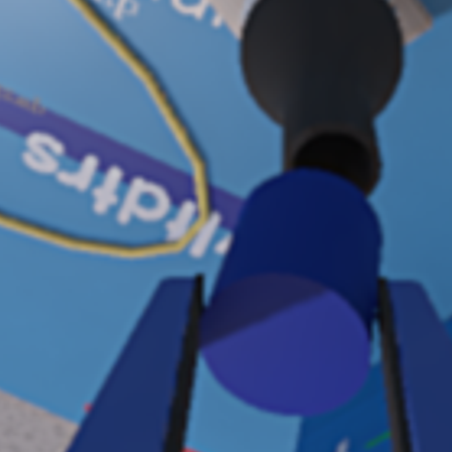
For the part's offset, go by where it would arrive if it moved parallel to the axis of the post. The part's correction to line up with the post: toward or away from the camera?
Toward
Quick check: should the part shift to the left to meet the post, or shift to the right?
It should shift to the right.
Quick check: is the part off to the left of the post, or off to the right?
It's off to the left.
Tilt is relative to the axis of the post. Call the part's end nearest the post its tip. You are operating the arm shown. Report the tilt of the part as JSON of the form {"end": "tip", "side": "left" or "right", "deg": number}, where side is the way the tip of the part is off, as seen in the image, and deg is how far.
{"end": "tip", "side": "right", "deg": 9}
